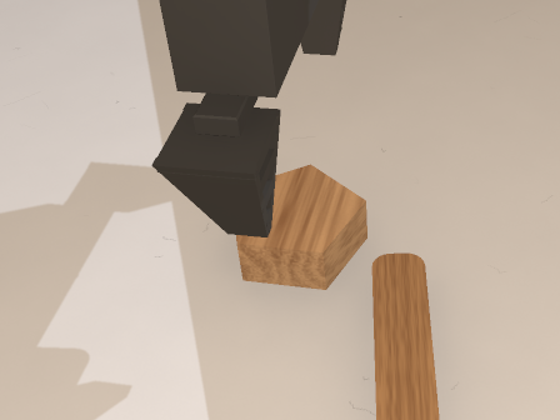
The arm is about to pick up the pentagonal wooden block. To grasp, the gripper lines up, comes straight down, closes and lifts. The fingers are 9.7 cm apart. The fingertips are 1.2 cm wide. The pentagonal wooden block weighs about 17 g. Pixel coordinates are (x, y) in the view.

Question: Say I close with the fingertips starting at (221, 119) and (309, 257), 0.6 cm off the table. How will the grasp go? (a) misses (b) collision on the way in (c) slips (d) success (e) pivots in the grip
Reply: b
